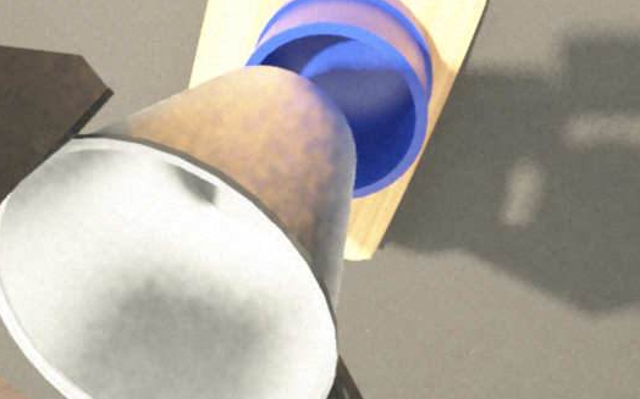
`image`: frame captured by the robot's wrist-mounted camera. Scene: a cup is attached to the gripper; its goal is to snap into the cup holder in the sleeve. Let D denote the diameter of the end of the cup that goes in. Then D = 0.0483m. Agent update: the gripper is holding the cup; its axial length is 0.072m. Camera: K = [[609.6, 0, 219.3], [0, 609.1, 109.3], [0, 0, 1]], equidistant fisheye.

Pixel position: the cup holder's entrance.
x=328, y=117

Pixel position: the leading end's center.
x=265, y=154

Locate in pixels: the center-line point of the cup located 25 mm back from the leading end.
x=233, y=197

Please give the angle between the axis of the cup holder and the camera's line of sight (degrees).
27.1

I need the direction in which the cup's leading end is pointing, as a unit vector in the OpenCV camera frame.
[0.36, -0.33, 0.87]

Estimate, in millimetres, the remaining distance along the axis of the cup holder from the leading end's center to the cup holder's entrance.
23.1 mm

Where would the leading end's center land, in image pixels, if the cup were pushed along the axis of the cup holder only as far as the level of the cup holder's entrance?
x=283, y=116

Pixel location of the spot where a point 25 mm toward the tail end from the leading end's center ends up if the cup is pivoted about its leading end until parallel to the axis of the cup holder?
x=239, y=207

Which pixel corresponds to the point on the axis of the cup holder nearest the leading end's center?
x=315, y=156

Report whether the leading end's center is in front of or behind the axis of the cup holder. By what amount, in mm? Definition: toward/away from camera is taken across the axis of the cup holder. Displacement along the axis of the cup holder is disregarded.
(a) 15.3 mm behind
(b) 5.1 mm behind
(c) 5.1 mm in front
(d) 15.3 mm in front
b

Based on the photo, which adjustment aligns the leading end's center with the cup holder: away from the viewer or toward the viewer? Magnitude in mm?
5.1 mm toward

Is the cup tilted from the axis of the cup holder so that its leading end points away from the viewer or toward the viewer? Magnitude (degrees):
3.9 deg away

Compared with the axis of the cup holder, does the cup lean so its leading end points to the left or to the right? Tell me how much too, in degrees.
5.0 deg right

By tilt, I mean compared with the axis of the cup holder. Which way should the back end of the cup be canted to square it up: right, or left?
It should be canted right.
